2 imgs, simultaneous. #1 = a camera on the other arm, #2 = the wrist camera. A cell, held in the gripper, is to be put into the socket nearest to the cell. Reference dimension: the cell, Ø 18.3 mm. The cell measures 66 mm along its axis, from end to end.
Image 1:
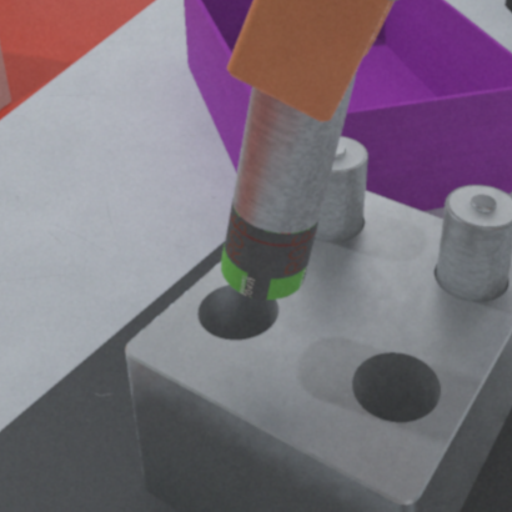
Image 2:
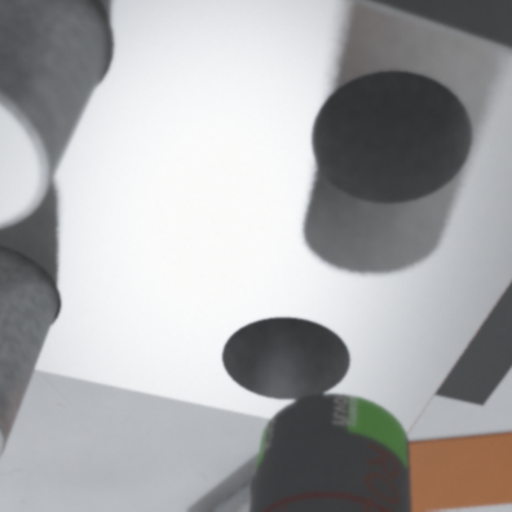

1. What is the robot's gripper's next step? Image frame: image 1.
Tilt the cell's rear end 10° left, pivoting on its leading end. Shift the cell 5.7 mm left and 9.8 mm farther from the camera. Then push it straight in.
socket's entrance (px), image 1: (238, 310)
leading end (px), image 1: (262, 271)
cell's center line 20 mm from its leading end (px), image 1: (278, 197)
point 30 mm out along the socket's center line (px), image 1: (235, 209)
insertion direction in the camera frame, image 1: [-0.05, 0.86, 0.52]
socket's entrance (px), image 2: (286, 360)
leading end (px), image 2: (335, 446)
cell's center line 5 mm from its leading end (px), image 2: (333, 479)
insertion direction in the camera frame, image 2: [-0.01, -0.62, 0.78]
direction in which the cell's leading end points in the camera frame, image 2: [0.02, -0.48, 0.88]
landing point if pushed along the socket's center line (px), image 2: (337, 322)
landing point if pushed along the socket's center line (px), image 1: (263, 339)
